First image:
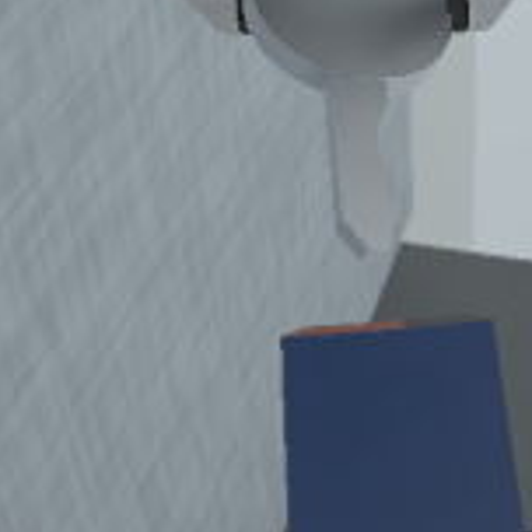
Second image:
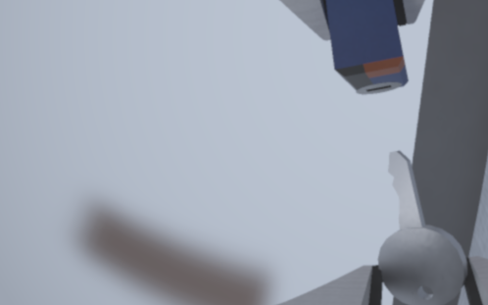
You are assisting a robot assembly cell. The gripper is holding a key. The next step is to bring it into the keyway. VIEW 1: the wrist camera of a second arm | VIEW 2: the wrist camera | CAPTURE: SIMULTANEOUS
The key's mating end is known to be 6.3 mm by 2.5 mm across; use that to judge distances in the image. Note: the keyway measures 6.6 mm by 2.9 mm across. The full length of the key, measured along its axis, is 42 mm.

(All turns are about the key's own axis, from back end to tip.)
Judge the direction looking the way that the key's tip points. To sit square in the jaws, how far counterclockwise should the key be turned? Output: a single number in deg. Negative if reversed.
-22
